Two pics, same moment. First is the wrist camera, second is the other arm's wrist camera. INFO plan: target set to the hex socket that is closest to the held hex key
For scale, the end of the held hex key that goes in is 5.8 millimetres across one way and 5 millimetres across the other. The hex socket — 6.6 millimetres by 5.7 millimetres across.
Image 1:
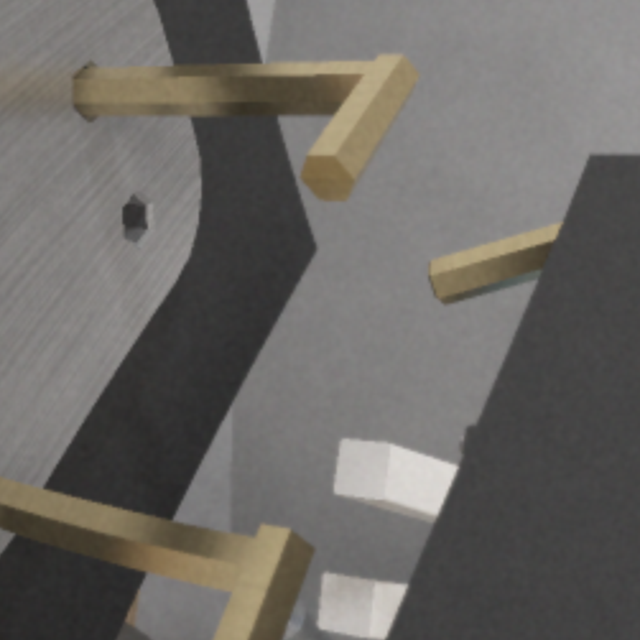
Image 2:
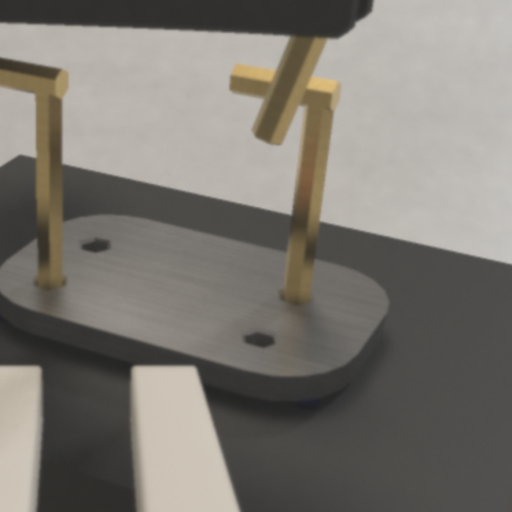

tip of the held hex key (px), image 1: x=435, y=283
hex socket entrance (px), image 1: x=138, y=219
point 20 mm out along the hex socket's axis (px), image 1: x=261, y=226
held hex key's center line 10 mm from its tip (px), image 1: x=512, y=261
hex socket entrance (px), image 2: x=260, y=337
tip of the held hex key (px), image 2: x=265, y=139
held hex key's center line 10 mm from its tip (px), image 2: x=290, y=82
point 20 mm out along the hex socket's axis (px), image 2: x=270, y=242
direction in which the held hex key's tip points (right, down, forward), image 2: [-0.32, 0.81, 0.50]
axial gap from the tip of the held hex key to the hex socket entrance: 42 mm
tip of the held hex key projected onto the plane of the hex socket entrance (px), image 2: x=244, y=355
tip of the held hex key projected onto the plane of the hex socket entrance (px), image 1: x=157, y=265
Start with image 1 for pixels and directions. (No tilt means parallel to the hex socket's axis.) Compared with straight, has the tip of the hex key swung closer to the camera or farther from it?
closer
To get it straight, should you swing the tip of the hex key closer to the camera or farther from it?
farther
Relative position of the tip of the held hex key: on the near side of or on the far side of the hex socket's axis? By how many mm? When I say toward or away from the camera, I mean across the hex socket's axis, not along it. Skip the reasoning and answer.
far side, 5 mm
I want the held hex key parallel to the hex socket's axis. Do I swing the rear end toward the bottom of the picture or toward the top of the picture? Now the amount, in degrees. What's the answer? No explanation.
down, 18 degrees
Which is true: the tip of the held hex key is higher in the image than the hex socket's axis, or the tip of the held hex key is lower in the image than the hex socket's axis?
lower
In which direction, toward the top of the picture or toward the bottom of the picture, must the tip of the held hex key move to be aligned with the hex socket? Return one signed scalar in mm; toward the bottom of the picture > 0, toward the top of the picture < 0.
-6
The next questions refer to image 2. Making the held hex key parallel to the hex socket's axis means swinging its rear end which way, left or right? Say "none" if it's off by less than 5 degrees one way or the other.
left
